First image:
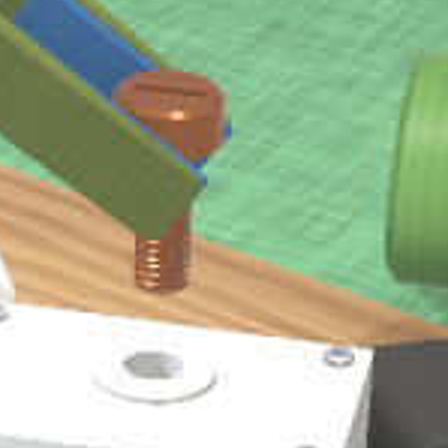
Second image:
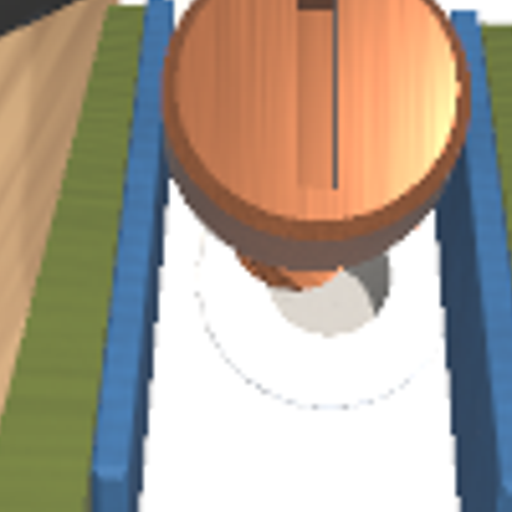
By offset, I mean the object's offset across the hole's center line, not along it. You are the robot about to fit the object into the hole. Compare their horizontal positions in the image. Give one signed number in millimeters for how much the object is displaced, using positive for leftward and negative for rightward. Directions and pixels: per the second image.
+3.6 mm

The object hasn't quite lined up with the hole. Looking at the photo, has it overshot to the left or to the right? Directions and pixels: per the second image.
It has overshot to the left.
